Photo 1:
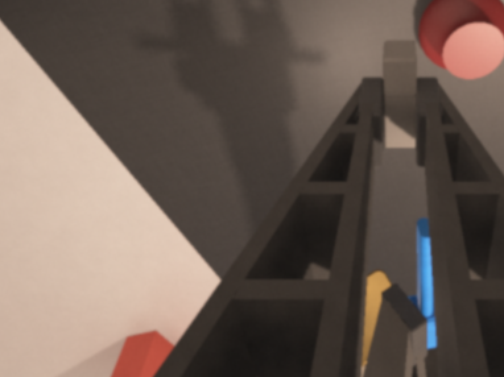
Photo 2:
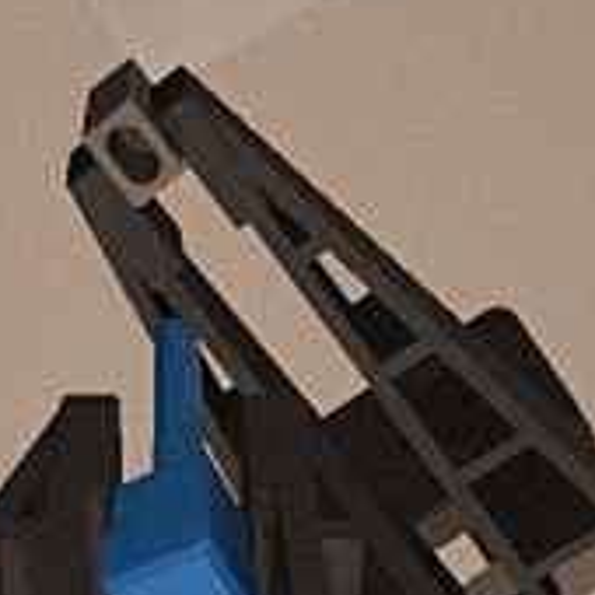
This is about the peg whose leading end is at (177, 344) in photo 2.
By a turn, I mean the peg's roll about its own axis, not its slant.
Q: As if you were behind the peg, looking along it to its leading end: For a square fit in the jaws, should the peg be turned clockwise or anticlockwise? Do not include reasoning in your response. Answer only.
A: clockwise
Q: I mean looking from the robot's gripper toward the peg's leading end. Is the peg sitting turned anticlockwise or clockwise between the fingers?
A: anticlockwise
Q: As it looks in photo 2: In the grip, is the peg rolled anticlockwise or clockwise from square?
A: anticlockwise
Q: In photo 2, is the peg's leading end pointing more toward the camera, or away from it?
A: away
